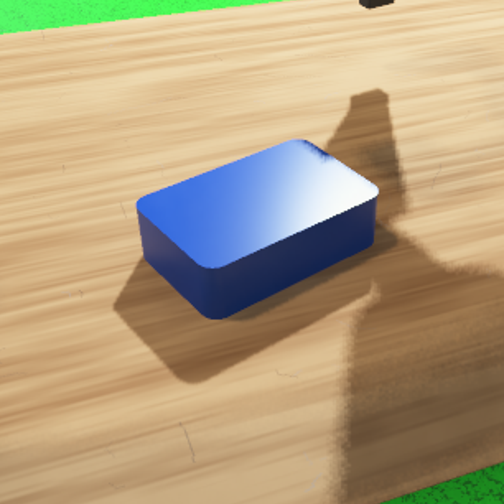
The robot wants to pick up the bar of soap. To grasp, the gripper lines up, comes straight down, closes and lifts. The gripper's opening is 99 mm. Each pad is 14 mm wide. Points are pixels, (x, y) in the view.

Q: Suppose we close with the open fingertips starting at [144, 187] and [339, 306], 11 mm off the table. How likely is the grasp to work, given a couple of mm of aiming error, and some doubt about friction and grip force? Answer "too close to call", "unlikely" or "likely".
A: likely
